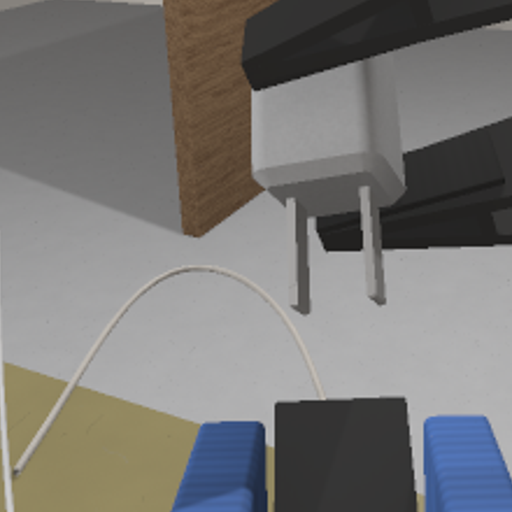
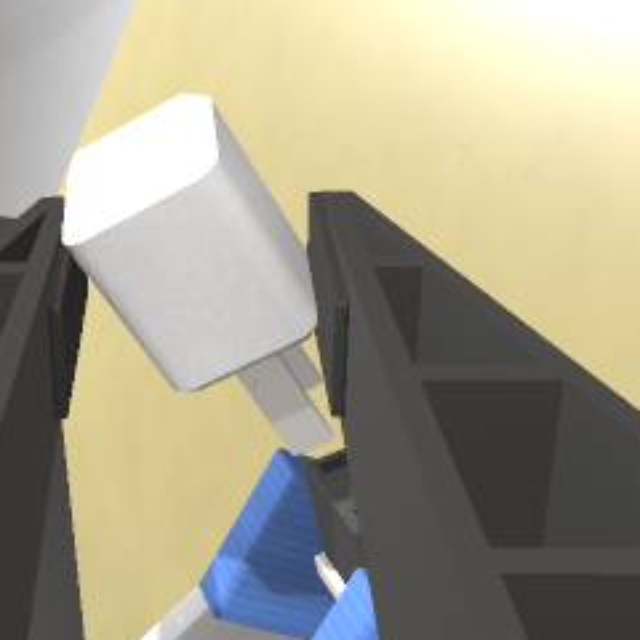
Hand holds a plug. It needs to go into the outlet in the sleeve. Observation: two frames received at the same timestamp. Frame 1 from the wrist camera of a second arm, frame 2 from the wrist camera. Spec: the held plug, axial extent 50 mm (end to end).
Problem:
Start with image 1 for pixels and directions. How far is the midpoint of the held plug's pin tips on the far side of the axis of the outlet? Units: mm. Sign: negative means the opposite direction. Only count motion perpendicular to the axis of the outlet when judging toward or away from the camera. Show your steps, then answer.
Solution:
Image 1: leading end at (338, 306), outlet at (340, 414)
Image 2: leading end at (309, 417), outlet at (360, 482)
Let g be the gap along the axis, d the offset away from image 1's camera, and s the offset to the right in image 1
s ≈ 0.5 mm
In image 1 it looks 15.7 mm out along the axis: 0.92 g - 0.39 d = 15.7
In image 2 it looks -5.1 mm across the axis (right is positive): 0.96 d + 0.26 s = -5.1
Solving: g = 14.8 mm, d = -5.4 mm
So: -5.4
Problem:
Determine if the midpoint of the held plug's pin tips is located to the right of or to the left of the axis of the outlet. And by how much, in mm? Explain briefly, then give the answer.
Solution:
Leading end at (338, 306), outlet at (340, 414)
Gap along the axis ≈ 14.8 mm
Pushed straight in, it lands at (342, 398)
Its miss has a component of 3.2 px right
Scale that way ≈ 6.78 px/mm
Offset = 3.2 / 6.78 = 0.5 mm
So: Right, 0.5 mm
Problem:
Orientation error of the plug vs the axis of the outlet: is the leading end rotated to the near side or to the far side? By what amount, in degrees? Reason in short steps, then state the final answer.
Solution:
Leading end at (338, 306)
30 mm back along its center line: (329, 133)
If it were straight, that would be at (330, 159)
The difference has a component of 31.4 px to the near side
At about 3.62 px/mm, that's 31.4 / 3.62 = 8.7 mm
Its tail end leans asin(8.7 / 30) = 17° that way, so its leading end points to the far side
So: Far side, 17 degrees
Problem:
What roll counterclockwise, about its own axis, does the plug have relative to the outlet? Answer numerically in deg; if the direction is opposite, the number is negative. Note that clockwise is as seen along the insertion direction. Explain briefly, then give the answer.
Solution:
Across its leading end, its midline runs from (295, 312) to (381, 301)
Matched to the outlet, that would run from (293, 309) to (382, 304)
So it's rolled about 18° clockwise
So: -18
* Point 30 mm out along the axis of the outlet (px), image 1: (332, 244)
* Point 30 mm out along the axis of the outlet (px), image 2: (322, 313)
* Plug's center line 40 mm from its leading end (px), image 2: (167, 210)
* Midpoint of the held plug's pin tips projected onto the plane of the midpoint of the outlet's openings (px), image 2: (328, 496)
